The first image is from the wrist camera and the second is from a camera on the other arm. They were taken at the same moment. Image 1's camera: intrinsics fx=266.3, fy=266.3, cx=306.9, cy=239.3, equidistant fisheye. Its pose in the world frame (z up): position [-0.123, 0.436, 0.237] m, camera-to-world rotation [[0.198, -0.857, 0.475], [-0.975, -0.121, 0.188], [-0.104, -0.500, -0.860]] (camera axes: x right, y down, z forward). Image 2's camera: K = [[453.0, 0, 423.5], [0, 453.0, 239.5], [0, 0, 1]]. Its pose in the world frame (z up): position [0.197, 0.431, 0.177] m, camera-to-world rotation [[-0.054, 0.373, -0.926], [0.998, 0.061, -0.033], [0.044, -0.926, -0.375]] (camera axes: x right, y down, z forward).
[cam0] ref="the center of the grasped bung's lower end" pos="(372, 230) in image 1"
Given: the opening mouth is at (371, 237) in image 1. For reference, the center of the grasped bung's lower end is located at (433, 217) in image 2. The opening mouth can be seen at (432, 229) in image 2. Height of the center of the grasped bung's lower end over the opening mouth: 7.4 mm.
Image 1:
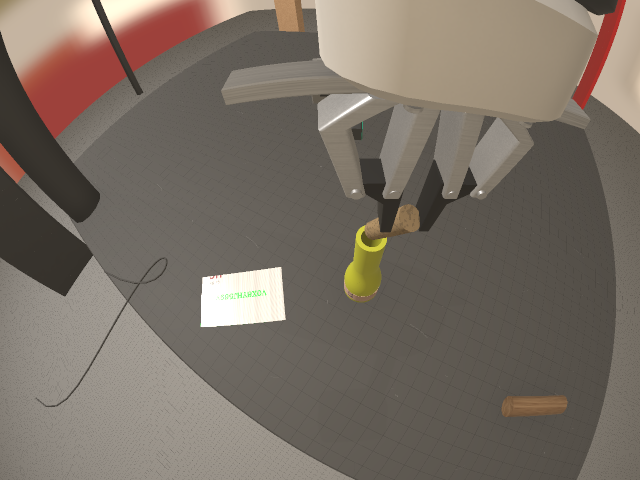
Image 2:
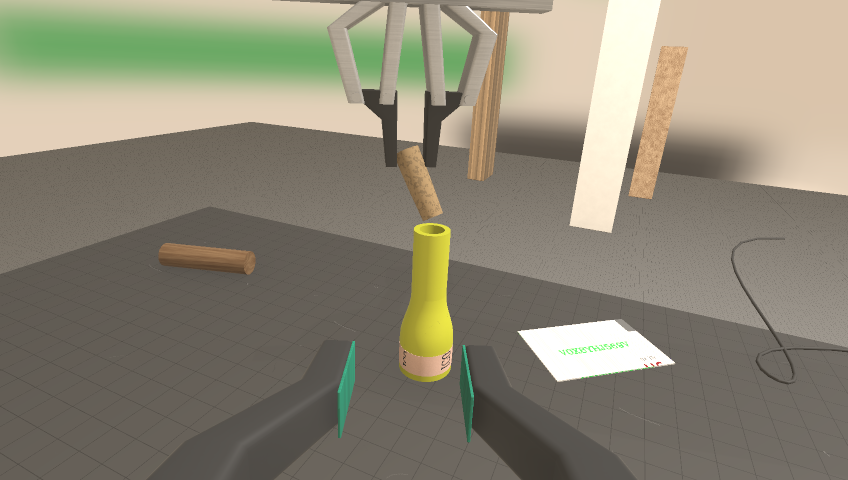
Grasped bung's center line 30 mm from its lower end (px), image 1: (400, 221)
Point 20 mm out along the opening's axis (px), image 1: (375, 220)
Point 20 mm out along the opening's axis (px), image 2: (434, 194)
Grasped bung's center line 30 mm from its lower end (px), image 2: (411, 165)
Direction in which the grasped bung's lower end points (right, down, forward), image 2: [0.38, 0.92, 0.04]
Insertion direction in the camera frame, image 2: [-0.04, 0.93, 0.37]
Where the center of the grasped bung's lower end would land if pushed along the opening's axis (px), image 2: (432, 229)
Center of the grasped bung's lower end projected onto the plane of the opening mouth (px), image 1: (371, 236)
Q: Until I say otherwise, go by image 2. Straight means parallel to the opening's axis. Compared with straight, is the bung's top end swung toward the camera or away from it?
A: The top end is swung away from the camera.
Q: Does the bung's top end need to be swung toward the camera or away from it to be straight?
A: The top end needs to be swung toward the camera.
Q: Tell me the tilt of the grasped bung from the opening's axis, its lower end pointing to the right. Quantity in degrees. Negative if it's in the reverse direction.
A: 25
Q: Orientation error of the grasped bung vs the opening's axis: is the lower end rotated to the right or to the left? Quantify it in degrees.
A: Right, 25°
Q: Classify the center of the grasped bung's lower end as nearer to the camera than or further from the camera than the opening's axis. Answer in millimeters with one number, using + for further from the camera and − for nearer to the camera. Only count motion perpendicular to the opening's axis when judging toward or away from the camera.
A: -0.7
